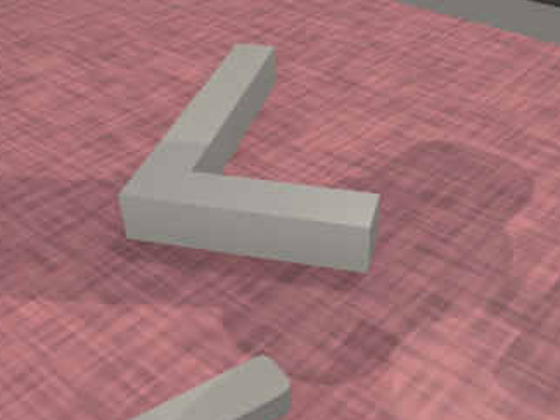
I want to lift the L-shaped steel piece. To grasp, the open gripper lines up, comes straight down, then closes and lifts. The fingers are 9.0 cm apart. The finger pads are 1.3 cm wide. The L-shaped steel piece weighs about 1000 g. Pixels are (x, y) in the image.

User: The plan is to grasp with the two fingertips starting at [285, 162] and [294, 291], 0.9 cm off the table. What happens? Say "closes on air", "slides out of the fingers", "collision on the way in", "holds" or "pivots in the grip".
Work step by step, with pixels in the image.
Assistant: Way in: clear.
The fingers overlap it by 1.4 cm from their tips.
Width at the pads: 2.7 cm
Once gripped, the pads press on it about 15° from head-on.
Weight: about 1000 g
Center of mass: [231, 156], 6.0 cm horizontally from the middle of where it's gripped
That's more twist than the pads can resist.
Answer: pivots in the grip
